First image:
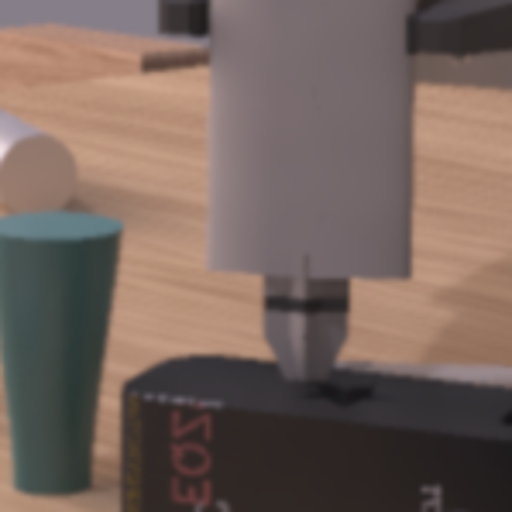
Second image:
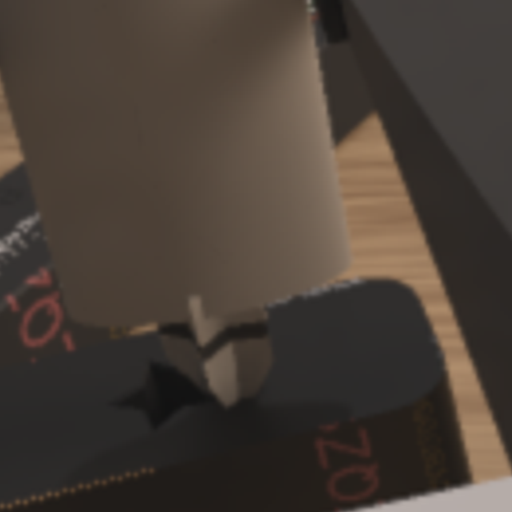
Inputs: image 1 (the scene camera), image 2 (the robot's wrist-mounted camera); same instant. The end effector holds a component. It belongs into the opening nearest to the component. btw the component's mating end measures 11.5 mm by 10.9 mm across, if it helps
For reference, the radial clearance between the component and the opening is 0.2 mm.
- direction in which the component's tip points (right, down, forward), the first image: [-0.02, 1.00, 0.01]
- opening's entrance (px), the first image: (345, 393)
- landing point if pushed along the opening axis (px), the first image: (306, 381)
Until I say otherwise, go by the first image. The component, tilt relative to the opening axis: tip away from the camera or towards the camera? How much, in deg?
8° towards
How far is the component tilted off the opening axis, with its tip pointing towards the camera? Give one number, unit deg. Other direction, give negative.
8
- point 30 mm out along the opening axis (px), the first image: (350, 167)
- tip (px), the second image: (232, 389)
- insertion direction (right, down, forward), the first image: [-0.03, 0.99, 0.15]
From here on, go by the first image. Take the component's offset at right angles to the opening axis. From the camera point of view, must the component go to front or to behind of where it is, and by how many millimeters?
To front, 5.6 mm
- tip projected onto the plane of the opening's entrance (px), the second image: (233, 393)
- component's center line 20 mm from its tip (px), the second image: (197, 237)
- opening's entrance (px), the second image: (168, 389)
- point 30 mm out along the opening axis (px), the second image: (93, 145)
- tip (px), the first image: (306, 378)
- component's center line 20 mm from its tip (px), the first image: (308, 227)
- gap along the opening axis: 0.5 mm
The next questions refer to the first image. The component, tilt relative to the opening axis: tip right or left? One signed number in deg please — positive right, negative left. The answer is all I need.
0
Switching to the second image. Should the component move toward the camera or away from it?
away
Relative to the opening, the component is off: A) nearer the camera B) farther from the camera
A
